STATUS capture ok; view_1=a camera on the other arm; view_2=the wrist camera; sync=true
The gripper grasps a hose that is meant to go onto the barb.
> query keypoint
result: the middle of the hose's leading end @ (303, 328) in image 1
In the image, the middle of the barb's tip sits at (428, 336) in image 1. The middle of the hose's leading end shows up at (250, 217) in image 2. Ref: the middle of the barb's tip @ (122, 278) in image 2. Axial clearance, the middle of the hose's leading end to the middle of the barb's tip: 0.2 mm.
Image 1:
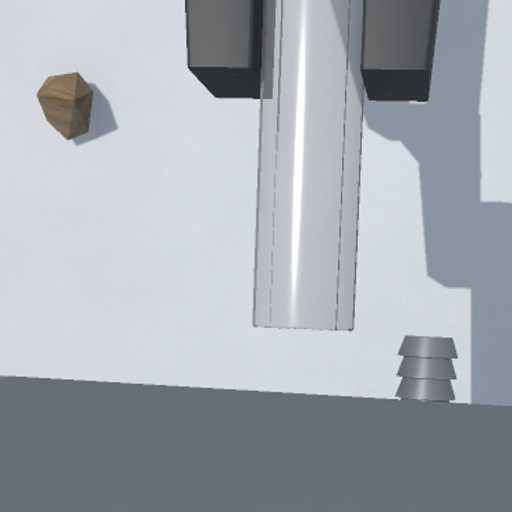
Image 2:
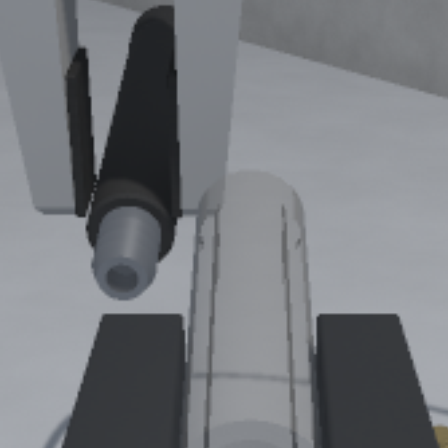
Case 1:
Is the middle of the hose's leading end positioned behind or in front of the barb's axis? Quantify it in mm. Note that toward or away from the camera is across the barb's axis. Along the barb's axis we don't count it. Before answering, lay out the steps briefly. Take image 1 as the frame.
Image 1: leading end at (303, 328), barb at (428, 336)
Image 2: leading end at (250, 217), barb at (122, 278)
Let g be the gap along the axis, d the offset away from image 1's camera, and s the offset to the right in image 1
s ≈ -19.2 mm
In image 1 it looks 0.2 mm out along the axis: 1.0 g + 0.01 d = 0.2
In image 2 it looks -11.7 mm out along the axis: 0.54 g + 0.81 d + 0.23 s = -11.7
Solving: g = 0.3 mm, d = -9.2 mm
=> in front, 9.2 mm

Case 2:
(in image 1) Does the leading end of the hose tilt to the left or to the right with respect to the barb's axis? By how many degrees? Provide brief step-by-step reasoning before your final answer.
Leading end at (303, 328)
30 mm back along its center line: (311, 122)
If it were straight, that would be at (313, 122)
The difference has a component of 2.2 px to the left
At about 6.83 px/mm, that's 2.2 / 6.83 = 0.3 mm
Its rear end leans asin(0.3 / 30) = 1° that way, so its leading end points to the right
=> right, 1°

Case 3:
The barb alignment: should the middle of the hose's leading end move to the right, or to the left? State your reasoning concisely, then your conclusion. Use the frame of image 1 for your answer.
Leading end at (303, 328), barb at (428, 336)
Gap along the axis ≈ 0.2 mm
Pushed straight on, it lands at (303, 330)
Its miss has a component of 125.8 px to the left
Scale that way ≈ 6.54 px/mm
Offset = 125.8 / 6.54 = 19.2 mm
=> right

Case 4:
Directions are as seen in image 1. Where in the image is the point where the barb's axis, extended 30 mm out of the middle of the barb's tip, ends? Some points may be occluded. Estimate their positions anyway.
(440, 142)

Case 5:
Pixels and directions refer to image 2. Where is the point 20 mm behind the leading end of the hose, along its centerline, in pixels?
(250, 295)

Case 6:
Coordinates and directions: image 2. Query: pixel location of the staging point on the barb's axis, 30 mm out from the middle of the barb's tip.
(98, 406)

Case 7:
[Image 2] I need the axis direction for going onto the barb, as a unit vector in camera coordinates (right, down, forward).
[0.01, -0.58, 0.81]

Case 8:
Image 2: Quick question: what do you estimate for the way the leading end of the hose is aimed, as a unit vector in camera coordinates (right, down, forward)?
[0.00, -0.58, 0.81]

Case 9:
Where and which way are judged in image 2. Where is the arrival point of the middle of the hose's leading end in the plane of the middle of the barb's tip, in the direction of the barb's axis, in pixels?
(250, 216)
